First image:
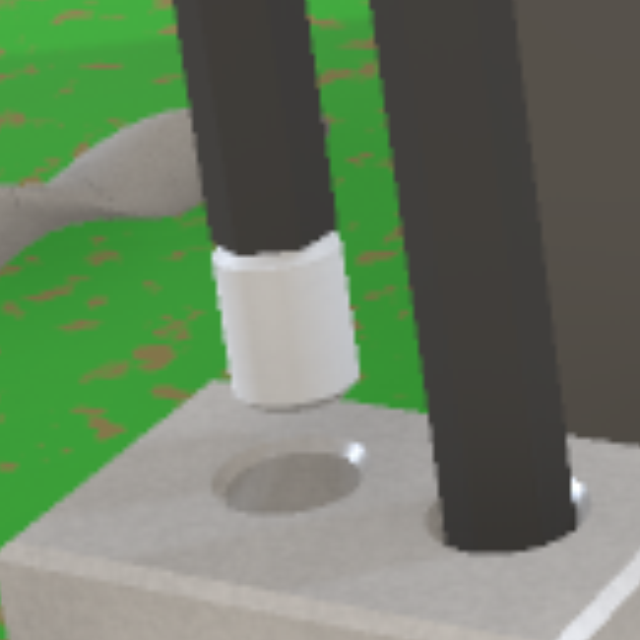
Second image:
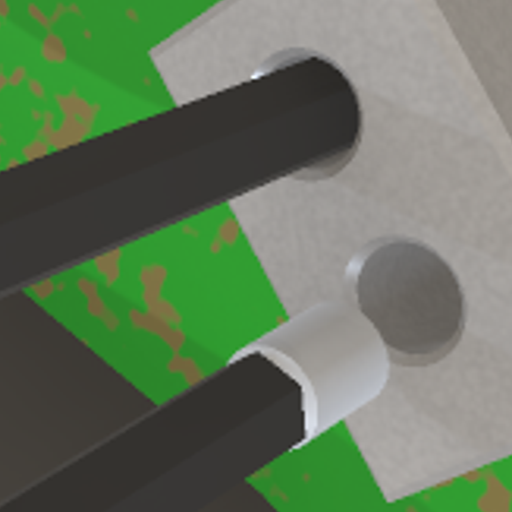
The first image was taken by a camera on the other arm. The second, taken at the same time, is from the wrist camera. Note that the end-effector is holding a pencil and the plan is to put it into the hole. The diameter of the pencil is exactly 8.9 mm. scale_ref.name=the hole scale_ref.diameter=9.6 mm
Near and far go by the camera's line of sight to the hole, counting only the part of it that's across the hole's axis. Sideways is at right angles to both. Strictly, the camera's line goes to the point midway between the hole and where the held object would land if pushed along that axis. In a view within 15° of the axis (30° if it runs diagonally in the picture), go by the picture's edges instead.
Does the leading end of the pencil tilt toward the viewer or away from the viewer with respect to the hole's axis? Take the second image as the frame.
toward

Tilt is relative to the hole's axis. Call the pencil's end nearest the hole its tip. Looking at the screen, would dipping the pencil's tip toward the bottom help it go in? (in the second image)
Yes

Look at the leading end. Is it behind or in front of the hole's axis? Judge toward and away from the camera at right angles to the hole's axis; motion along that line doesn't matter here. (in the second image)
behind

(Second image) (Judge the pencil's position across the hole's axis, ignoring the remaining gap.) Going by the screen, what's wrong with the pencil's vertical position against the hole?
It's low

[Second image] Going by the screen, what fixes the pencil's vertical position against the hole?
Bring it higher

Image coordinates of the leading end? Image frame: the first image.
x=298, y=394

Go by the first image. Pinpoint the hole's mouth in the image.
x=291, y=474

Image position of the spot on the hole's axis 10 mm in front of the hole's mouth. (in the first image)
x=270, y=346

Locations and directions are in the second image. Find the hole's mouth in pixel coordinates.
x=403, y=301

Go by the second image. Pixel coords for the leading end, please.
x=348, y=348

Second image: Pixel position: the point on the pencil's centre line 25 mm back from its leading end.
x=158, y=468

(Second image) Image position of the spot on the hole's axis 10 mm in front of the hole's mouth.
x=337, y=336

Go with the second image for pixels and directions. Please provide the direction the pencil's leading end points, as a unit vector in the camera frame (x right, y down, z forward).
[0.72, -0.35, 0.61]

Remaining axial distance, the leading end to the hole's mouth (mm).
4 mm

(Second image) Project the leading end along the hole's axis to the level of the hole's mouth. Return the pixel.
x=374, y=334

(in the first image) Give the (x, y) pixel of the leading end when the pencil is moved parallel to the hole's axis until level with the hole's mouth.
x=306, y=445
